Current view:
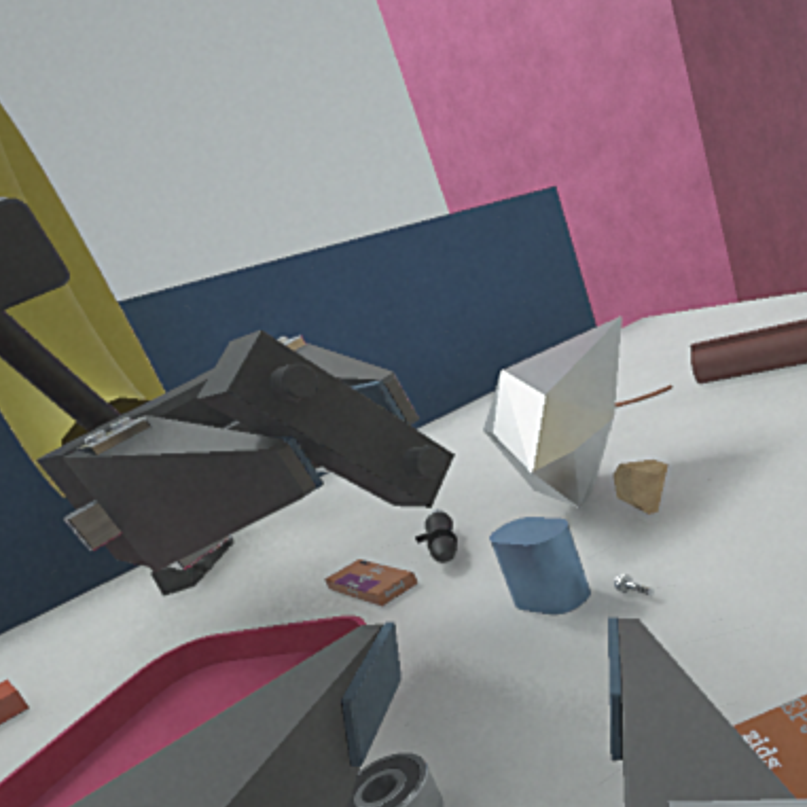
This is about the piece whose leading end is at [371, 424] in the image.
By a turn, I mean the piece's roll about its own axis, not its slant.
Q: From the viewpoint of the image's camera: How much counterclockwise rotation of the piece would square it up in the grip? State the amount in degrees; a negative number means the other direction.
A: -29

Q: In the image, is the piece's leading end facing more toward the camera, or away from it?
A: Toward
